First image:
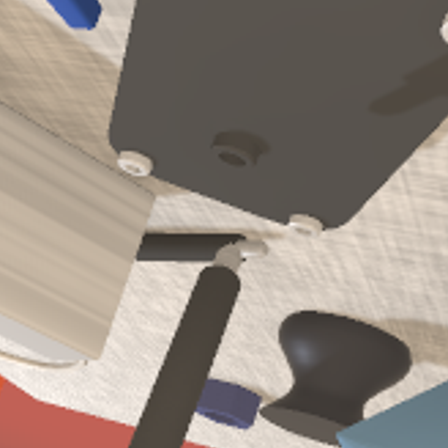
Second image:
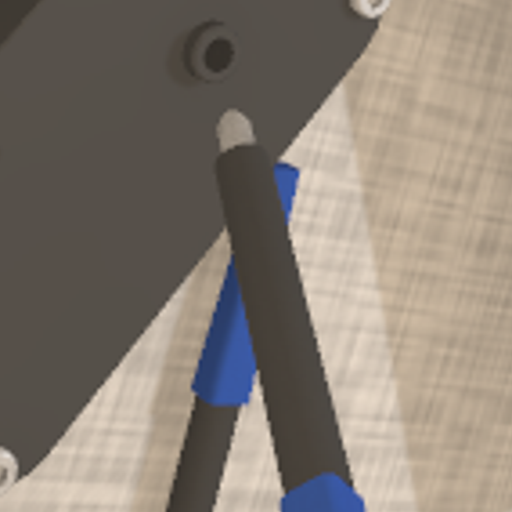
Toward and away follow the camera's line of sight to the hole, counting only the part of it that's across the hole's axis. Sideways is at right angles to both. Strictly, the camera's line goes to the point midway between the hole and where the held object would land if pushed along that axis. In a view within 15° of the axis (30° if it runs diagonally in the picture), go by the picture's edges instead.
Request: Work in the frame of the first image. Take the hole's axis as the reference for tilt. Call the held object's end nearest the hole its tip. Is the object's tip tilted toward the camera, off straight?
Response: No.
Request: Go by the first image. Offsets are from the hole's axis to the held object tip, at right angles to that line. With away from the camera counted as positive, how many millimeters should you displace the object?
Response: 6.4 mm
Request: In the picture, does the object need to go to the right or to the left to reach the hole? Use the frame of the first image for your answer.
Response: It needs to go to the left.
